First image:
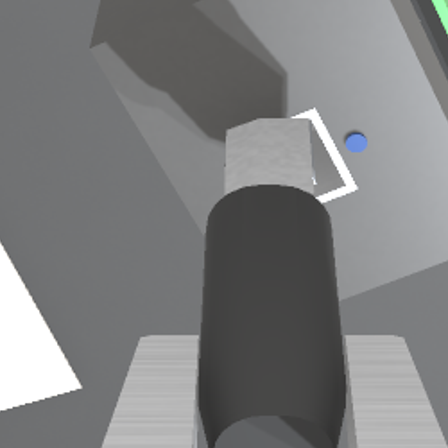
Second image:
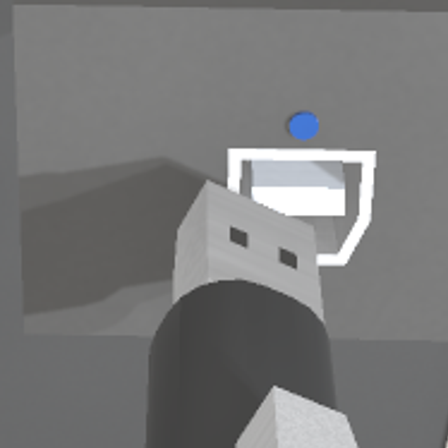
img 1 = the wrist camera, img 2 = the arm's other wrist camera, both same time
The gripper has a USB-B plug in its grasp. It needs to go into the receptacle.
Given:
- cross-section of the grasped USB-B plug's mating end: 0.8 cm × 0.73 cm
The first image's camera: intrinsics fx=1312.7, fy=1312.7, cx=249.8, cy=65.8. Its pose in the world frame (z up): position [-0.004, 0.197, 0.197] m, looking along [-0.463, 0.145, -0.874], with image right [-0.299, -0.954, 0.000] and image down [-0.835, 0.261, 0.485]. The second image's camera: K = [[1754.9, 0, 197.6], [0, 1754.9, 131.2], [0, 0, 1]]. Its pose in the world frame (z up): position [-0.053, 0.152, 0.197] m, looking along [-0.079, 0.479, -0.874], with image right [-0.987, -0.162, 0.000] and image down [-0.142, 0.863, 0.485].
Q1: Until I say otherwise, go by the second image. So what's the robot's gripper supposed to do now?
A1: Turn the USB-B plug 26° counterclockwise, as seen from its rear end. Shift the USB-B plug 4.5 mm right. Then push it straight in.
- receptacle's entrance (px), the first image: (291,166)
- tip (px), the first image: (267,155)
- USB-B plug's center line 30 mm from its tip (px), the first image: (271,387)
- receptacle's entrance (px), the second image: (299,207)
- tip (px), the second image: (235,242)
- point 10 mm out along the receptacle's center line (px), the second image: (306,289)
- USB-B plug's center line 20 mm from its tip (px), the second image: (242,430)
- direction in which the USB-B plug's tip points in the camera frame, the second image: [0.00, -0.49, 0.87]
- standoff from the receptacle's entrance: 3.8 mm
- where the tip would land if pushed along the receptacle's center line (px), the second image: (234,213)
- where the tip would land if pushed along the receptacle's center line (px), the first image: (266,132)
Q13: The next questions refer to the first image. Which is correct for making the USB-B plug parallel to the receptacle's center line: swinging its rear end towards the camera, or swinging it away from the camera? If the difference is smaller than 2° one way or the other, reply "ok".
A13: ok
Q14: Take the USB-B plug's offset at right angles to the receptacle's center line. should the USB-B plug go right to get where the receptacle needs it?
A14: yes
